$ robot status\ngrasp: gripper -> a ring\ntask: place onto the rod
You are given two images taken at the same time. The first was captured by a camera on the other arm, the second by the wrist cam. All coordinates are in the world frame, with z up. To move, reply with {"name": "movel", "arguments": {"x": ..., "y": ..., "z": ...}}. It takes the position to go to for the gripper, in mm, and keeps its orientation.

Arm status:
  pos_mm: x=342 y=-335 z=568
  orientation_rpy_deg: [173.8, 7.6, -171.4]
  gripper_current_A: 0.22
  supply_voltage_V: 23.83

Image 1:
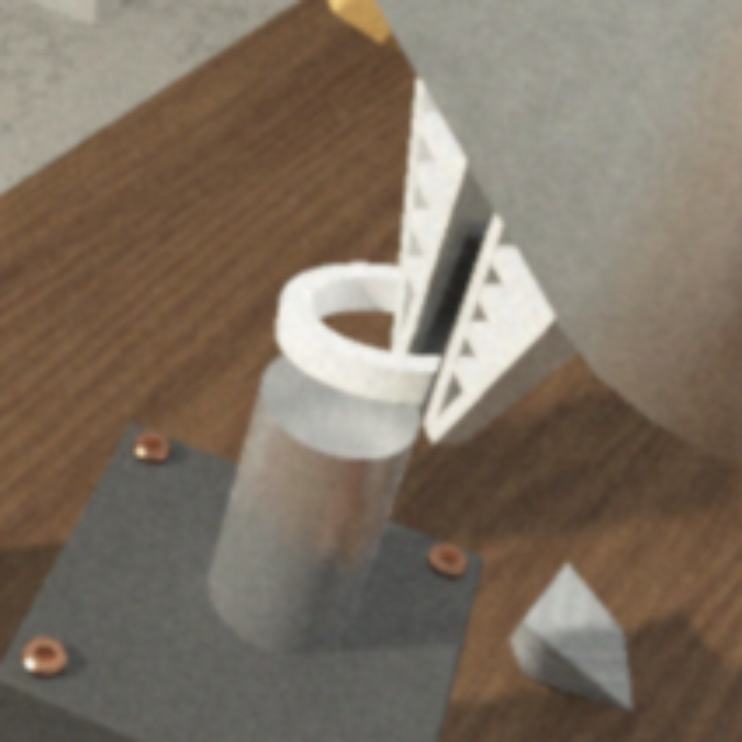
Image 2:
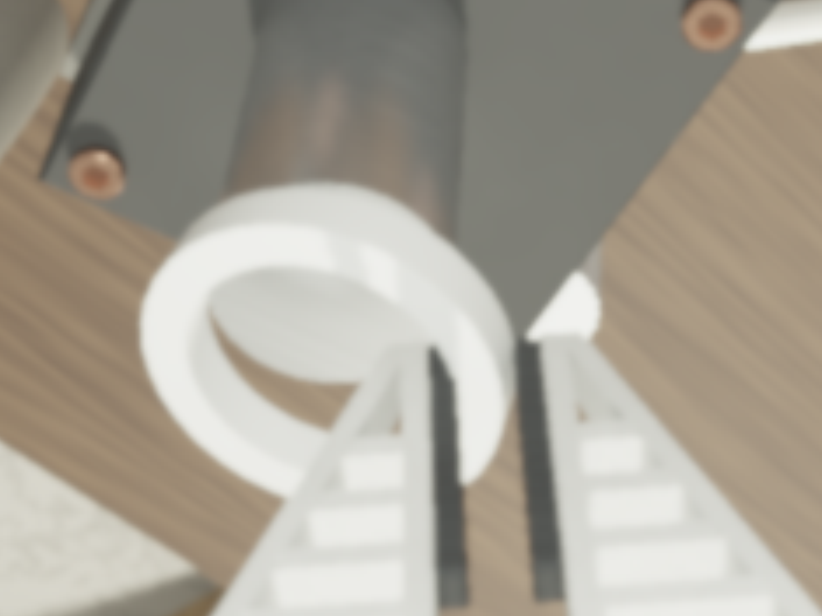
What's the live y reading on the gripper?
-335
